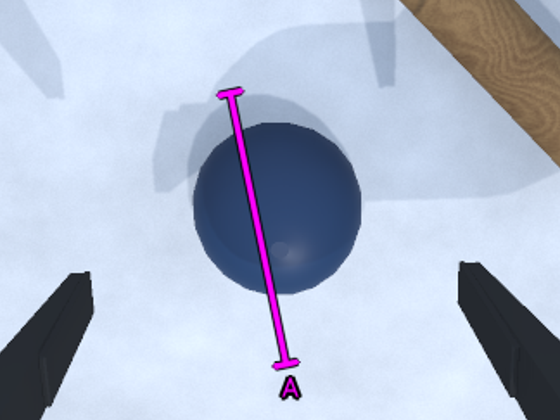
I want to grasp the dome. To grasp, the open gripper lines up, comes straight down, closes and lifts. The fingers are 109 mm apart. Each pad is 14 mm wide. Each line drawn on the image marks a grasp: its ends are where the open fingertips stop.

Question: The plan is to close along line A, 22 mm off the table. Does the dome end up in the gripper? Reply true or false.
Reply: false
